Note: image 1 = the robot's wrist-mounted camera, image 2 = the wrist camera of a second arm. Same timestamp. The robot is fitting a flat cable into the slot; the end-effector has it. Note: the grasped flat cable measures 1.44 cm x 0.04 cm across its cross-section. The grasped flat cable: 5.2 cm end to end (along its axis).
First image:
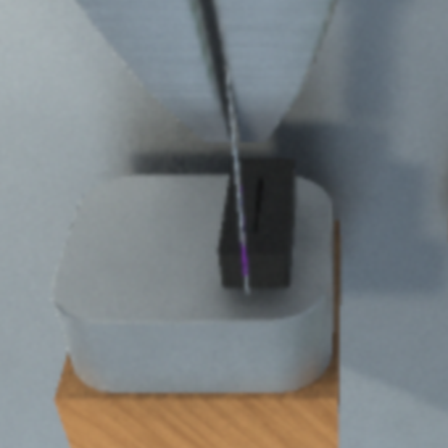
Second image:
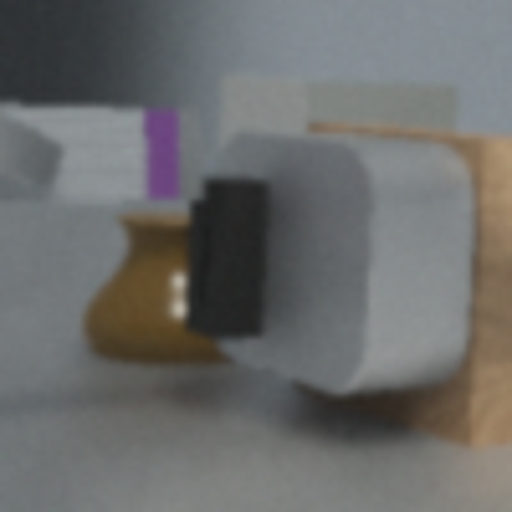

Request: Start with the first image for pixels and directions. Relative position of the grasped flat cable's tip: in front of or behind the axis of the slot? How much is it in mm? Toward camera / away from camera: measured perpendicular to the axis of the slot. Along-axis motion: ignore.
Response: 16 mm in front
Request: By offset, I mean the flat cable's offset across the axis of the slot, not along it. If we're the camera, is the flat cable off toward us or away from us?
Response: toward us
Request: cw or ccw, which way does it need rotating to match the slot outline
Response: cw
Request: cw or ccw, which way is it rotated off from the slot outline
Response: ccw
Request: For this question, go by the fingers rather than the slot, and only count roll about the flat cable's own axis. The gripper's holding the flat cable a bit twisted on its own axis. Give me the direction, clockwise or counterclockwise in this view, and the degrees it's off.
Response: Counterclockwise, 8°
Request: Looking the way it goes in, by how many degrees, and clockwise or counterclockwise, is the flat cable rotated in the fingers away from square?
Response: It's rotated 8° counterclockwise away from square.
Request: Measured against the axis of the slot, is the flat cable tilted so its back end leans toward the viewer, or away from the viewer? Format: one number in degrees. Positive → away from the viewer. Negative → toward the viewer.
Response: 0
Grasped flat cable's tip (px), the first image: [245, 261]
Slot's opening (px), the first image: [258, 203]
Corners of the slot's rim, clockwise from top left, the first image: [258, 176], [264, 176], [257, 232], [252, 232]
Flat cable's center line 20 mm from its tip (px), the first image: [236, 164]
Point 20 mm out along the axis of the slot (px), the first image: [250, 110]
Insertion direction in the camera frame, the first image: [0.00, 0.75, 0.66]
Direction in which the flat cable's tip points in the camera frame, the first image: [-0.01, 0.75, 0.66]
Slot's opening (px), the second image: [204, 256]
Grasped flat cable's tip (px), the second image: [200, 155]
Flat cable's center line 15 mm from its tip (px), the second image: [115, 154]
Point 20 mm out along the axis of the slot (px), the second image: [91, 260]
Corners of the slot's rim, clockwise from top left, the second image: [205, 210], [208, 211], [203, 303], [200, 302]
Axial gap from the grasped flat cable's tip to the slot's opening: 2 mm
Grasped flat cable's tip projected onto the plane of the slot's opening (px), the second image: [211, 155]
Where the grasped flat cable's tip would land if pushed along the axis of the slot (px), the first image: [246, 270]
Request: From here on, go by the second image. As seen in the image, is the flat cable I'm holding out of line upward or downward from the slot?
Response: upward
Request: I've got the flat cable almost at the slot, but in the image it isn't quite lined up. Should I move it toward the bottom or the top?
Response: bottom
